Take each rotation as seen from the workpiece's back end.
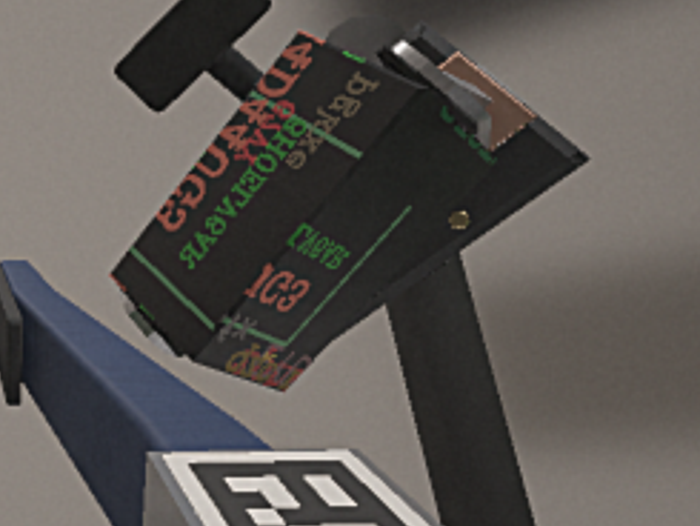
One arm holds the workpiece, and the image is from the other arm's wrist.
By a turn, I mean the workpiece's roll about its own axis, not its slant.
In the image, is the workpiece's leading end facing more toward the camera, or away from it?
Toward
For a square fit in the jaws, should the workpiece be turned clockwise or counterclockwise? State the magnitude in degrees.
12° counterclockwise
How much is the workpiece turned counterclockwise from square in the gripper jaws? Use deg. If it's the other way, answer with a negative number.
-12
